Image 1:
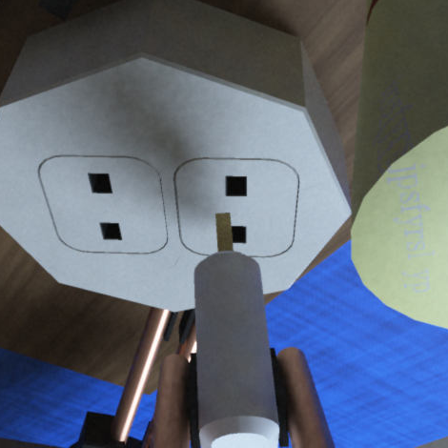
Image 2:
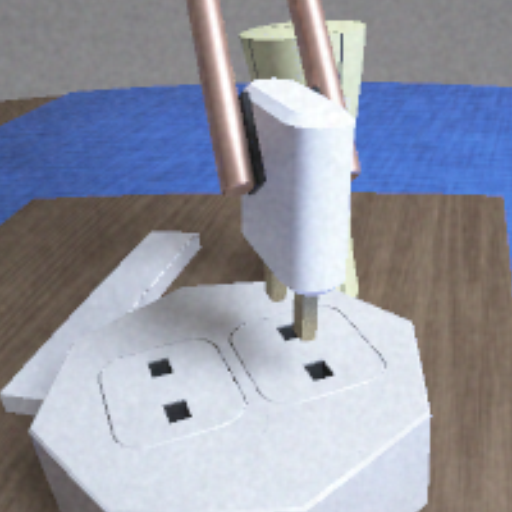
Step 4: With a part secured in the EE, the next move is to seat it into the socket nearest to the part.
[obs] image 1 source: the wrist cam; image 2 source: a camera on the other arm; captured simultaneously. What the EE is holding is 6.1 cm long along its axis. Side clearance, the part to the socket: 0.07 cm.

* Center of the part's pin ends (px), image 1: [224, 242]
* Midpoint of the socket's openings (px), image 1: [236, 211]
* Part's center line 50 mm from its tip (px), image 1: [237, 417]
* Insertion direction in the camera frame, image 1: [0.06, -0.70, 0.71]
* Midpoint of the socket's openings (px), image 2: [303, 350]
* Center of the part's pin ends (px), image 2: [289, 315]
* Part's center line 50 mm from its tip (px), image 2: [293, 138]
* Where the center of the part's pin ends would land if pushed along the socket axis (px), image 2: [293, 352]
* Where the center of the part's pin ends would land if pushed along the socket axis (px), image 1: [225, 210]
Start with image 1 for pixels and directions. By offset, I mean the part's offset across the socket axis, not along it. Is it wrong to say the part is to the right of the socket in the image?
Yes
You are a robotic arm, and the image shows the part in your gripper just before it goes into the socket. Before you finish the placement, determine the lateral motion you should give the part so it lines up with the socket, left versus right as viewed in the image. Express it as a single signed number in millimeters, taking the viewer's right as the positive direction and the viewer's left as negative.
+3 mm
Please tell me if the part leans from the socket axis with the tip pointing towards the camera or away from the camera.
Towards
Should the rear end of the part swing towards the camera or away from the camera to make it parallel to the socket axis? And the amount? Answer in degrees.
Towards, 2°
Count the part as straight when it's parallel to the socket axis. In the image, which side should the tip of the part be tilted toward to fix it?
Right
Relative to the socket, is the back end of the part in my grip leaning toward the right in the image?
Yes
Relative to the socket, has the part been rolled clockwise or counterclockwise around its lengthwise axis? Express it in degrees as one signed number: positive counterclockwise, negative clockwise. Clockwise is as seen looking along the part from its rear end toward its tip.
+1
